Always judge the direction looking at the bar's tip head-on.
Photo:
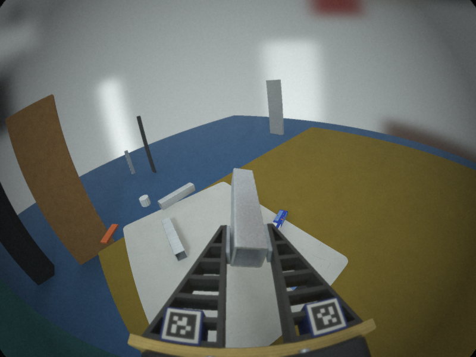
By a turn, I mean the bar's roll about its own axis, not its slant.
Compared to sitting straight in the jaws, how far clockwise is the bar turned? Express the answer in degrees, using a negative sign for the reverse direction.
-10

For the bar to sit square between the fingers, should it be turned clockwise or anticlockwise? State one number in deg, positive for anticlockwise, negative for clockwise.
-10
